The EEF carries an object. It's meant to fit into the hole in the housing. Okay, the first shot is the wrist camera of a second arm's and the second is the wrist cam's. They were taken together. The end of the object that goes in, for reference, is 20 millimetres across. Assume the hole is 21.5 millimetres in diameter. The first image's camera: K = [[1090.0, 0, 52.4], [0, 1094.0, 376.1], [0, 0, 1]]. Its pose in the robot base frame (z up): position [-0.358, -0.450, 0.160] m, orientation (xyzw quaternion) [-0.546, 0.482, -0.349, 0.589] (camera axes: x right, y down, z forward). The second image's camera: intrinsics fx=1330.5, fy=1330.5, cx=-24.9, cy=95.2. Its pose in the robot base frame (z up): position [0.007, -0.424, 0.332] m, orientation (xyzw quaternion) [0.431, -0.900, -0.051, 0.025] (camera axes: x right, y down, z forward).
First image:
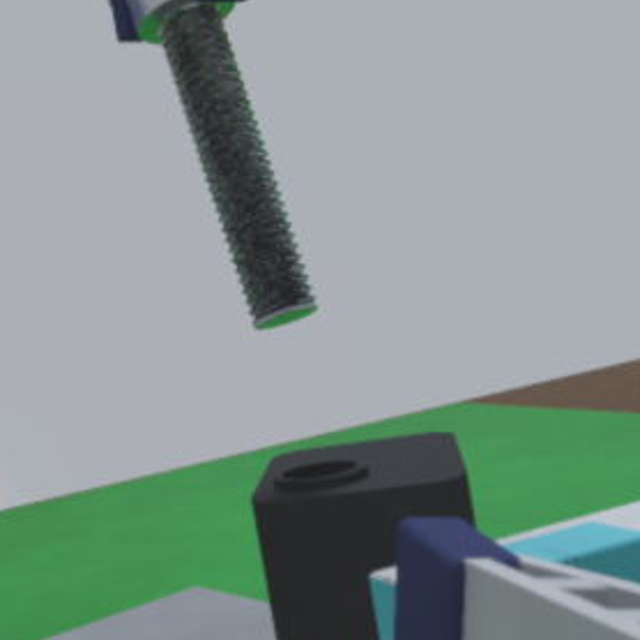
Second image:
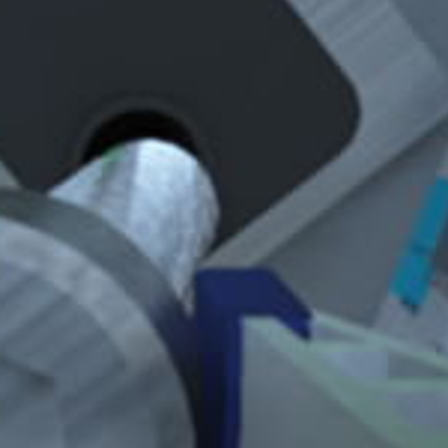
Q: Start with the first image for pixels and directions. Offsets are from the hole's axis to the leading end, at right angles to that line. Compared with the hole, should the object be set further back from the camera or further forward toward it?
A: Further forward
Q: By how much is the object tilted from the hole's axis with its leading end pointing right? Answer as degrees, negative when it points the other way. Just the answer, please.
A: 8.0
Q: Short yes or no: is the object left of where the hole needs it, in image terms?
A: Yes
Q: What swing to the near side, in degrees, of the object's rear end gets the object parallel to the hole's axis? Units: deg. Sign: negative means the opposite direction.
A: 11.9
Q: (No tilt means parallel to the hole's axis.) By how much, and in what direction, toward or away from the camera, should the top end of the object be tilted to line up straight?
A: 11.9° toward the camera
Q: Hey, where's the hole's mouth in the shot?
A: (319, 469)
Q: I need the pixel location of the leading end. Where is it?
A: (286, 319)
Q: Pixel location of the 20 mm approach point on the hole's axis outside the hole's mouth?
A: (307, 401)
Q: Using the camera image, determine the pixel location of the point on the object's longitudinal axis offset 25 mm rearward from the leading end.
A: (259, 238)
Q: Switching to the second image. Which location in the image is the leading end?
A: (149, 206)
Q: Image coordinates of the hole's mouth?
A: (141, 168)
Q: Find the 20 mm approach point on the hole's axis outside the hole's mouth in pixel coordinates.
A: (156, 189)
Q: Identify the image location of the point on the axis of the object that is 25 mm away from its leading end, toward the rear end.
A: (126, 235)
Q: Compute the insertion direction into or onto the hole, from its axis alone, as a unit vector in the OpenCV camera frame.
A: [0.00, -0.11, 0.99]
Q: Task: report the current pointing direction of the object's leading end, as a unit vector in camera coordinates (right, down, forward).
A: [0.24, -0.06, 0.97]
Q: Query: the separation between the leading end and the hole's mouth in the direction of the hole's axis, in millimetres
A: 44
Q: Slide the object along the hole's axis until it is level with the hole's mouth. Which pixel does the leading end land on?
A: (117, 158)
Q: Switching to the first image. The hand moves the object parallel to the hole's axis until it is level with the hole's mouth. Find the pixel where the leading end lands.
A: (312, 467)
